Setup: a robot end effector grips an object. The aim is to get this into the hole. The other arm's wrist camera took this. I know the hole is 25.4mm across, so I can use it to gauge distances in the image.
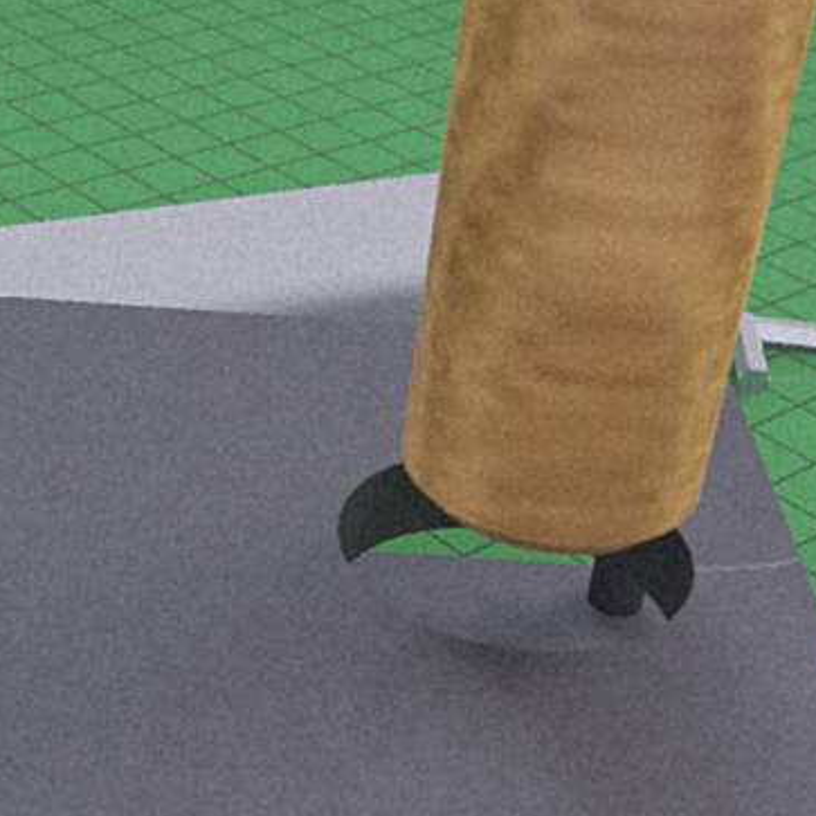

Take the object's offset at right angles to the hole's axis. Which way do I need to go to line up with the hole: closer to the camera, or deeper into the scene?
Deeper into the scene.
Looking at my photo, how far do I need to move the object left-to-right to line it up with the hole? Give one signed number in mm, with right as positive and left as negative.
-1.4 mm
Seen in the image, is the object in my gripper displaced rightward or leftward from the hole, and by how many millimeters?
Rightward, 1.4 mm
